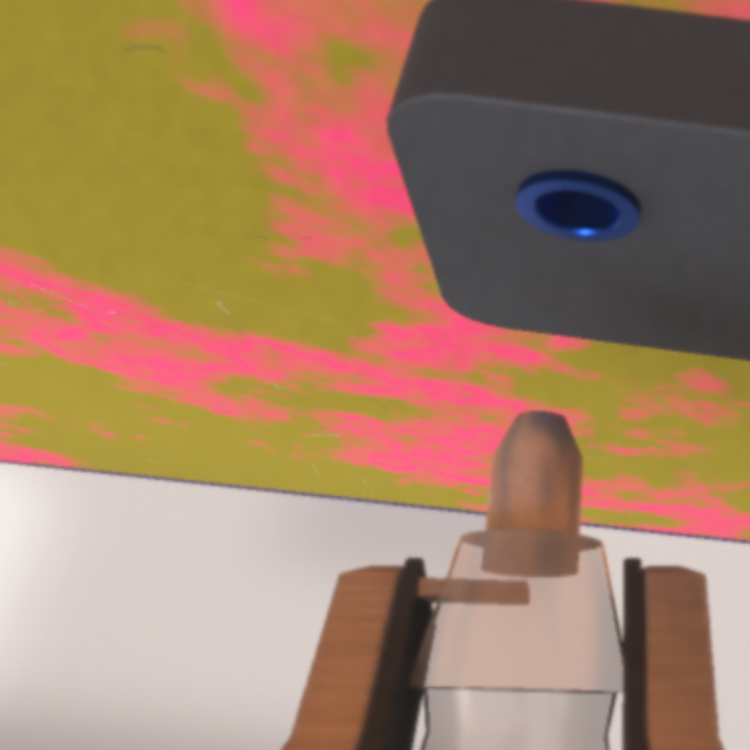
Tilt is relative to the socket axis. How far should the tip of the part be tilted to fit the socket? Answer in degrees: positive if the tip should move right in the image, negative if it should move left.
+6°
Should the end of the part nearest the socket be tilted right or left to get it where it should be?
right
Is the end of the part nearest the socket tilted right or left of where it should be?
left
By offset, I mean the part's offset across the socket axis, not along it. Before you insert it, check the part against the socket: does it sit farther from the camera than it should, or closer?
Farther
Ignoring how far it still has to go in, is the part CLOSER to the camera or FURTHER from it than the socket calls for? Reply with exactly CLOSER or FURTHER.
FURTHER
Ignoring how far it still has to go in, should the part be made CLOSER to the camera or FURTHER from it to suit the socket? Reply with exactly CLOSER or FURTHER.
CLOSER
